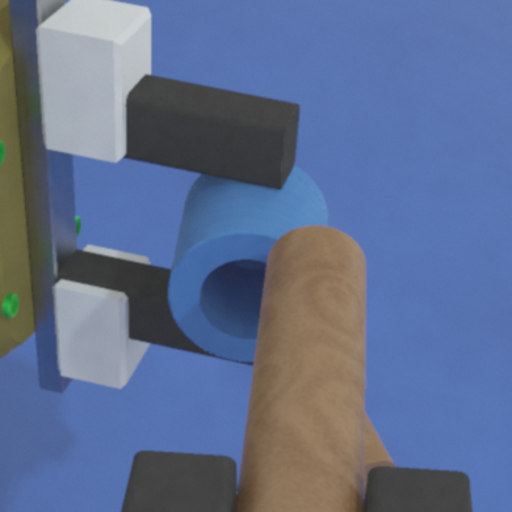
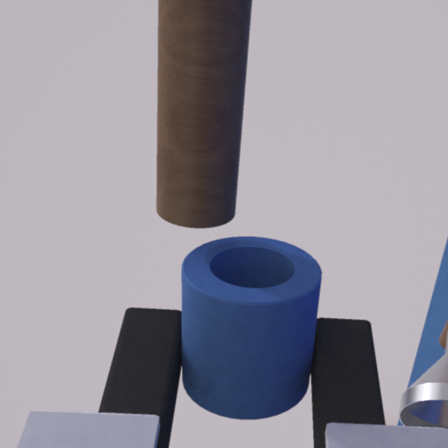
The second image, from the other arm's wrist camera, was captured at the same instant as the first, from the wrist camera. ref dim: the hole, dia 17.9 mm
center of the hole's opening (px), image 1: [248, 300]
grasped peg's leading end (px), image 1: [316, 267]
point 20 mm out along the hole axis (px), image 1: [241, 368]
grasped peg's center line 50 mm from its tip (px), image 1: [302, 476]
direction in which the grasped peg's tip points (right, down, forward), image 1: [0.02, -0.65, 0.76]
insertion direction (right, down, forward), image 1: [-0.02, -0.63, 0.78]
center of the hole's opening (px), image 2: [252, 266]
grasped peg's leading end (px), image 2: [196, 210]
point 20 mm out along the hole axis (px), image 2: [257, 175]
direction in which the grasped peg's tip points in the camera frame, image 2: [-0.11, 0.86, 0.50]
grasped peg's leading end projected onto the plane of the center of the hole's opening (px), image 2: [196, 238]
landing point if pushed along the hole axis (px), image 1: [317, 246]
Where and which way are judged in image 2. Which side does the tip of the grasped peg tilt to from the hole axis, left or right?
left
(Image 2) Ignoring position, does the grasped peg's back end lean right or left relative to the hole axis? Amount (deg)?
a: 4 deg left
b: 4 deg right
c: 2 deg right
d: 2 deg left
c
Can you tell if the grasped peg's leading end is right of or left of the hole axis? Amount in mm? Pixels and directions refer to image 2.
left, 12 mm
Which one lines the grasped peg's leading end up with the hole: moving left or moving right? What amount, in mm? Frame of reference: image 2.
right, 12 mm
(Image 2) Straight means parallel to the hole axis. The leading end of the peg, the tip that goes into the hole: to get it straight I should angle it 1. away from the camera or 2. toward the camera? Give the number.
2
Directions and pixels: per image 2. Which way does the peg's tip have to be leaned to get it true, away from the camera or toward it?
Toward
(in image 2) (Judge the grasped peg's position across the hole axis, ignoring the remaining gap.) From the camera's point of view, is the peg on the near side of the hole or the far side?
The far side.
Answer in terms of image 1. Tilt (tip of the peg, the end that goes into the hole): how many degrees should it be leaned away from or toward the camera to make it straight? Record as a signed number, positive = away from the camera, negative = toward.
2°
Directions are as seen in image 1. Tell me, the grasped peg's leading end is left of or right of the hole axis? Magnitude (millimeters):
right, 12 mm
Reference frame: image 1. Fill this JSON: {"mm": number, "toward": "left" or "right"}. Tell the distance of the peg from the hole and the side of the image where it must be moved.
{"mm": 12, "toward": "left"}
